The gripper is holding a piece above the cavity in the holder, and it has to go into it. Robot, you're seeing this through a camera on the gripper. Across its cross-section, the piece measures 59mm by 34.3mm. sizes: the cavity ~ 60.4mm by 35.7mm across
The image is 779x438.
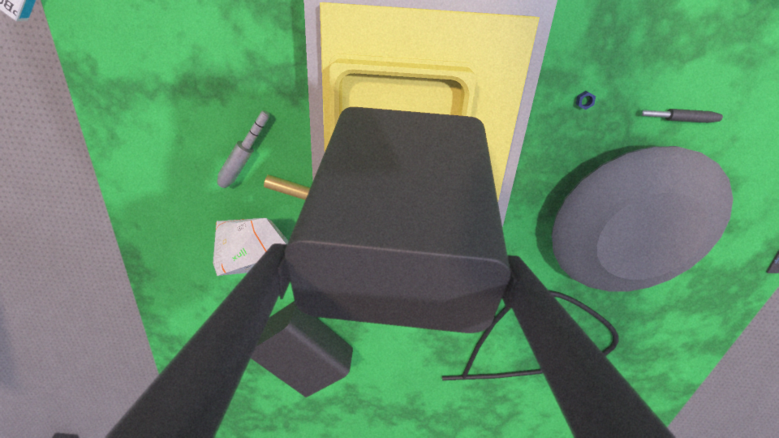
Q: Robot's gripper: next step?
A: Tilt the piece's rear end 4 degrees right and 12 degrees closer to the camera, pivoting on its leading end. Shift the piece 0.44 cm left and 0.52 cm closer to the camera. Then push it straight in.
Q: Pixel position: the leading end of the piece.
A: [409, 148]
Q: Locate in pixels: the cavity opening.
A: [400, 115]
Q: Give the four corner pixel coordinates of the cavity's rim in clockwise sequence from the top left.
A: [338, 72], [467, 81], [456, 153], [338, 146]
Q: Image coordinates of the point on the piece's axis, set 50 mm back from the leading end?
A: [400, 230]
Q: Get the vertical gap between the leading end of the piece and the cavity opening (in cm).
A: 3.24 cm
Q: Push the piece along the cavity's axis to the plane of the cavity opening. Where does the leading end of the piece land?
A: [408, 125]
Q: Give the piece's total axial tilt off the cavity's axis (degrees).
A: 12 degrees
